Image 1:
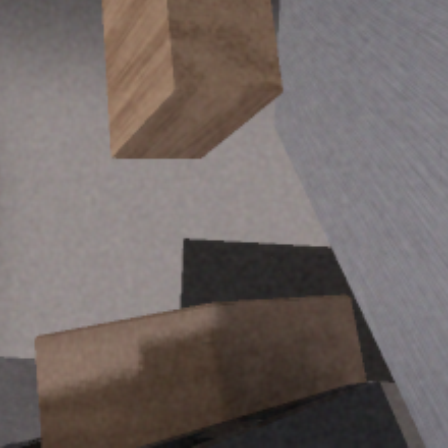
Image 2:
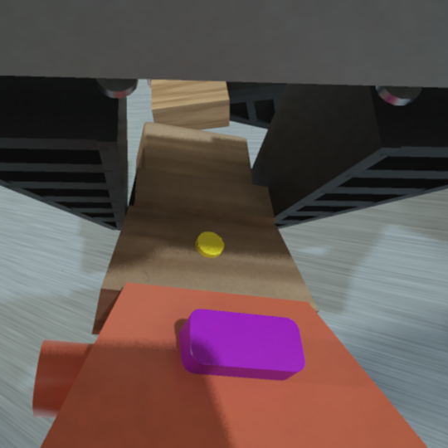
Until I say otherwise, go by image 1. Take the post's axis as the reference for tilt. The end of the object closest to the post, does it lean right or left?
It leans left.

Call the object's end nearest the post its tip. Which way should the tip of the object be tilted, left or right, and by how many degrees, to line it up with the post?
Right, 3 degrees

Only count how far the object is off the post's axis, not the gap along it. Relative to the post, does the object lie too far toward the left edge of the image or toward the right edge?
It lies too far toward the left edge.

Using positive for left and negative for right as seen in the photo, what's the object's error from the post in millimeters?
+2.4 mm

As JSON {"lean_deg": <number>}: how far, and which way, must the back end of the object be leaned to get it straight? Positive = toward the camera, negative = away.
{"lean_deg": 3}

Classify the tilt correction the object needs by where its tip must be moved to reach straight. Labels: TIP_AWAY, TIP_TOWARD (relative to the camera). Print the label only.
TIP_AWAY

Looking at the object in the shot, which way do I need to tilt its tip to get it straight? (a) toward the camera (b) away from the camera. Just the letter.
b
